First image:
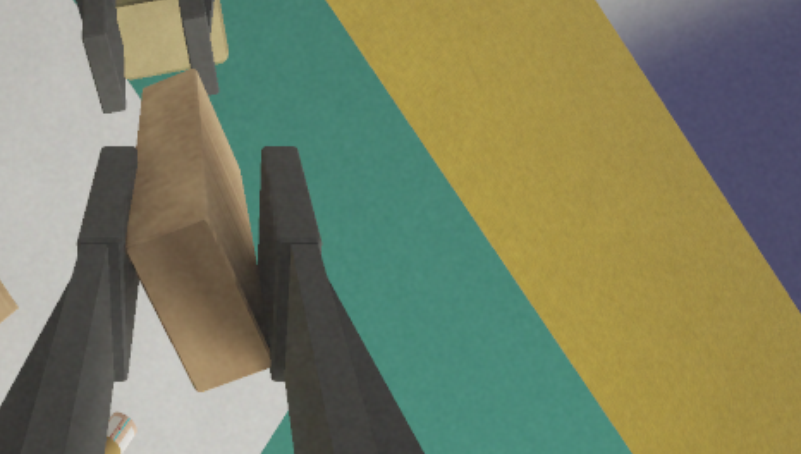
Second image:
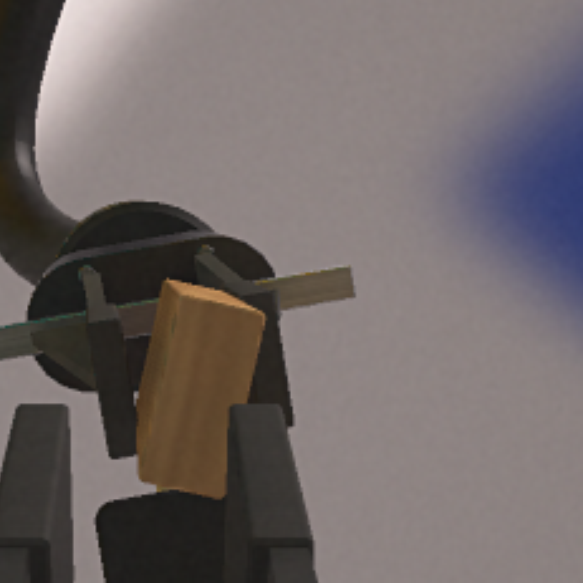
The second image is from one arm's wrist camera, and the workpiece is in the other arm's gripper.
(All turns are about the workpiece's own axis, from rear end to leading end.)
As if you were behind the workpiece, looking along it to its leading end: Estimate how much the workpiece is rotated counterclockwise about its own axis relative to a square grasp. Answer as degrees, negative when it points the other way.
22

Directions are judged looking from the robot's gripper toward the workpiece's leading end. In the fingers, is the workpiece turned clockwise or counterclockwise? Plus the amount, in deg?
counterclockwise, 22°

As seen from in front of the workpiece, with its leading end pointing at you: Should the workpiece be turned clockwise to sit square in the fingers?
no
